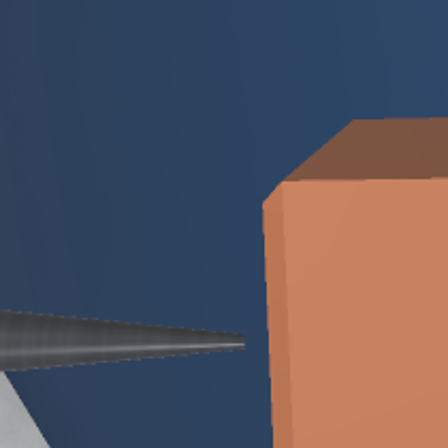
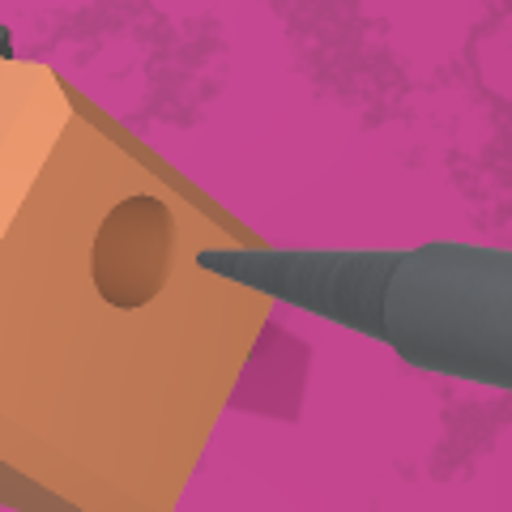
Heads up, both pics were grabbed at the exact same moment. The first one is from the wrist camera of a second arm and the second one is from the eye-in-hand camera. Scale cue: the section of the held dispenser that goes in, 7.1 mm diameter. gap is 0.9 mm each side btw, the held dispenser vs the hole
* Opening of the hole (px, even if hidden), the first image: (302, 336)
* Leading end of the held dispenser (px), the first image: (244, 341)
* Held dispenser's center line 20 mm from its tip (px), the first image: (38, 341)
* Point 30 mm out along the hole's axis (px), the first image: (14, 335)
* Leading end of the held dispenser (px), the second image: (204, 258)
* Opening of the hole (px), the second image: (135, 251)
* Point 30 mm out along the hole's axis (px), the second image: (417, 309)
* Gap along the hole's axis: 6.3 mm
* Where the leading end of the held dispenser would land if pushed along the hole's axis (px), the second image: (150, 247)
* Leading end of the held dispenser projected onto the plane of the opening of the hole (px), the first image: (306, 342)

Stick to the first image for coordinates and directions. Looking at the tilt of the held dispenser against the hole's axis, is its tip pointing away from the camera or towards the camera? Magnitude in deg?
Away, 15 degrees

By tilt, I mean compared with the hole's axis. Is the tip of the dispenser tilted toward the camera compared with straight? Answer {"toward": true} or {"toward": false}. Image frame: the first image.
{"toward": false}

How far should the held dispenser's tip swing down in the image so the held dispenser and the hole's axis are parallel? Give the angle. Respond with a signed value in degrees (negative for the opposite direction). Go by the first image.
0

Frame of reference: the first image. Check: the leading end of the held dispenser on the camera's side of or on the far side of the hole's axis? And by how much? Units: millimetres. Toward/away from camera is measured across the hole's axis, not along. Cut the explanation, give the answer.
Far side, 1.5 mm

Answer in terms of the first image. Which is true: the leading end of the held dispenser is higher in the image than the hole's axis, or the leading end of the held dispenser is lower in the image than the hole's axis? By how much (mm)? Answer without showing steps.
Lower, 0.5 mm

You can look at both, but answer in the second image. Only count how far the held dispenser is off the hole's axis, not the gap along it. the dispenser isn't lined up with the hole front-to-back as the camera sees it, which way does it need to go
forward, toward the camera

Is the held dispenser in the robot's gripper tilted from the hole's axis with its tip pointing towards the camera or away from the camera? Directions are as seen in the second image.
Away
